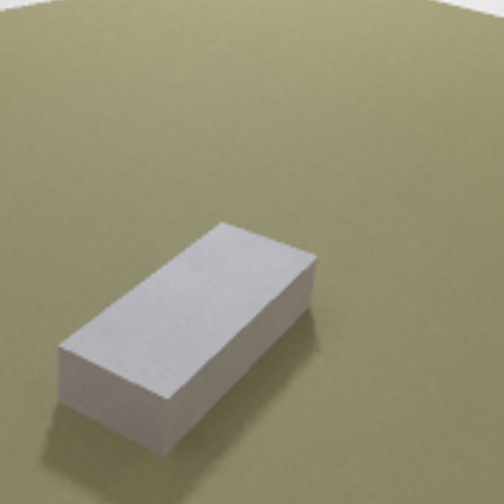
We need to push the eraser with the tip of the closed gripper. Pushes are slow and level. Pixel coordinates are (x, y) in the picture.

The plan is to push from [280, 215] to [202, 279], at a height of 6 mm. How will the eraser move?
It slides, and turns counterclockwise by about 10° (seen from above).
